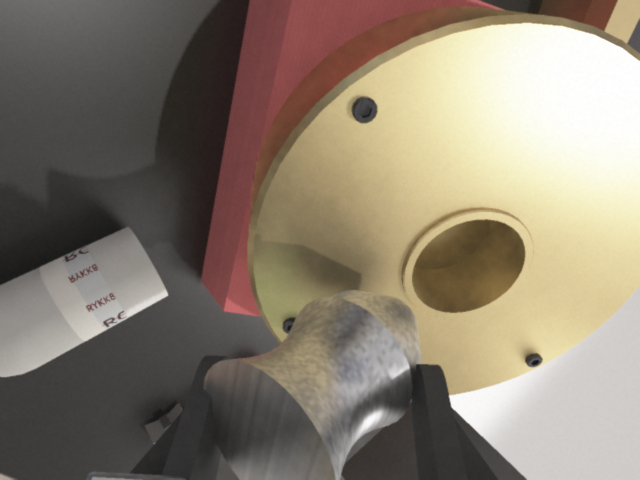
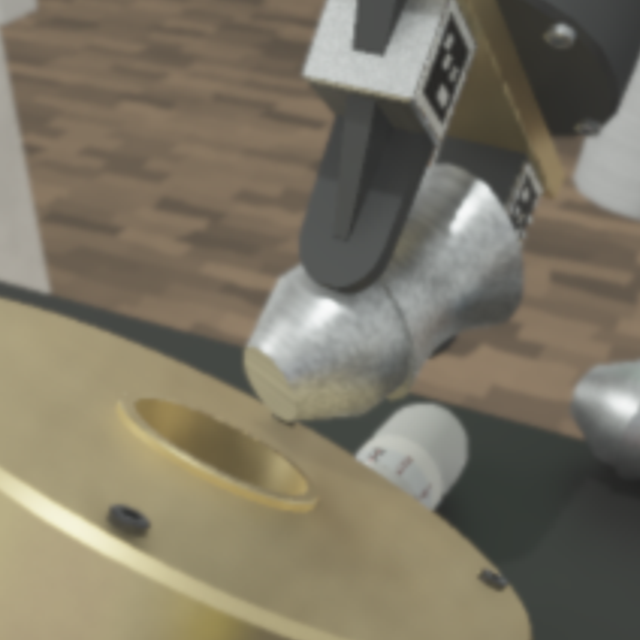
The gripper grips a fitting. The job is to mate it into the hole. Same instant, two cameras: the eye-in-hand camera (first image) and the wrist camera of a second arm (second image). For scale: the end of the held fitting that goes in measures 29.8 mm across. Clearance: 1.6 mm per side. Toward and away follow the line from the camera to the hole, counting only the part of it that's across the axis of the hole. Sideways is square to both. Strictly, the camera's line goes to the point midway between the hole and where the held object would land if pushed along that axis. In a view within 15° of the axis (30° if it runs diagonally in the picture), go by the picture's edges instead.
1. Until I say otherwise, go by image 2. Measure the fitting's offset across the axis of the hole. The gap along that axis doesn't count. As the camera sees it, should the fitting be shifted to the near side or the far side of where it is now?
the near side
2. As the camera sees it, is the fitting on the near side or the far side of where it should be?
the far side
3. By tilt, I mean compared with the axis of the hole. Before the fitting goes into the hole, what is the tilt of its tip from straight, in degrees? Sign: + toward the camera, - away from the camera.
+35.1°
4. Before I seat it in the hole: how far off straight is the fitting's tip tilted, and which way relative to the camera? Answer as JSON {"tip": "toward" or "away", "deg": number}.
{"tip": "toward", "deg": 35.1}
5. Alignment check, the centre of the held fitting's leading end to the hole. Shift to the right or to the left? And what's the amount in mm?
3.0 mm left
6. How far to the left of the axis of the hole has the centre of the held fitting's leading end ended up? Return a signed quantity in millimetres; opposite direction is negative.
-3.0
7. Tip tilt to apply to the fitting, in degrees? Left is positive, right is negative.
-27.6°
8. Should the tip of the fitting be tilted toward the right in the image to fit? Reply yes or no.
yes
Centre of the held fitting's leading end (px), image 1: [391, 321]
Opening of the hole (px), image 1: [468, 269]
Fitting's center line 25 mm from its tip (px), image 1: [340, 368]
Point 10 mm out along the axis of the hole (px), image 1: [483, 291]
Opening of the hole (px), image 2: [222, 445]
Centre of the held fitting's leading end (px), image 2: [269, 384]
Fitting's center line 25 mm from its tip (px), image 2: [367, 316]
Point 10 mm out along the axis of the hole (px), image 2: [247, 392]
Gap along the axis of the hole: 8.6 mm
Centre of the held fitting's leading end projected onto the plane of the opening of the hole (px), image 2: [250, 424]
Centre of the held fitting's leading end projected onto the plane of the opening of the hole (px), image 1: [384, 301]
